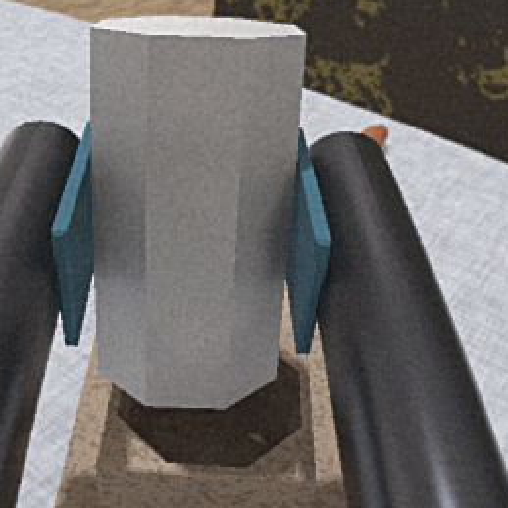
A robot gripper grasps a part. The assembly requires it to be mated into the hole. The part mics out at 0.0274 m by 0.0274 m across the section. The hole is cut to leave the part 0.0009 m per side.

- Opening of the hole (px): (211, 392)
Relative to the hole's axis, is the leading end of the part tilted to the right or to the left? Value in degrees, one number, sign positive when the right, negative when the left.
0
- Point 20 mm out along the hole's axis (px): (217, 300)
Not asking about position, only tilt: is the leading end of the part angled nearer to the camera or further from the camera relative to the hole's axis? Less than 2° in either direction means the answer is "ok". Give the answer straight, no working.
Nearer
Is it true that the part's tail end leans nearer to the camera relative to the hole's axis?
No
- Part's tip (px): (187, 356)
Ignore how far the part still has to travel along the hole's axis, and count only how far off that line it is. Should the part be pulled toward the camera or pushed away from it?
pulled
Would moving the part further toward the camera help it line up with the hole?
Yes
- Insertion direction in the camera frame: [-0.04, 0.81, 0.59]
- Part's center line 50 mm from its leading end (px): (198, 37)
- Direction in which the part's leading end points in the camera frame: [-0.04, 0.92, 0.40]
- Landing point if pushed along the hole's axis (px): (186, 377)
